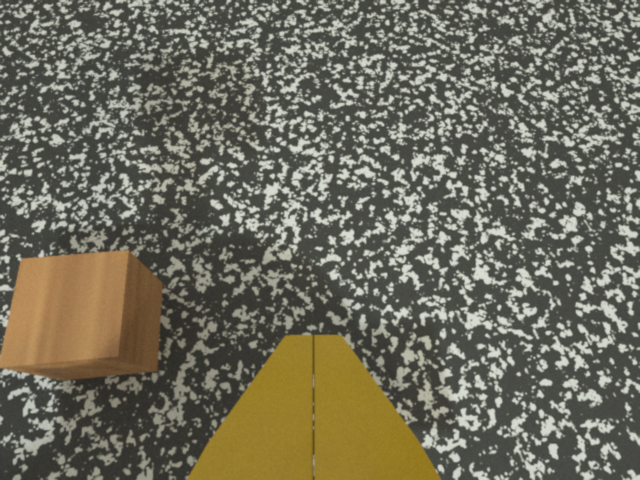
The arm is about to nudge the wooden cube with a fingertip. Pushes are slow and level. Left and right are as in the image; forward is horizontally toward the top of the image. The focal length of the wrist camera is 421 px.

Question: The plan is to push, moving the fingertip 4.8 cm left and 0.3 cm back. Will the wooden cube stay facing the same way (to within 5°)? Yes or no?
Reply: No

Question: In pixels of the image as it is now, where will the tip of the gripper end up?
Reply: (114, 354)

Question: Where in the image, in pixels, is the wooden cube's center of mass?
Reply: (93, 318)
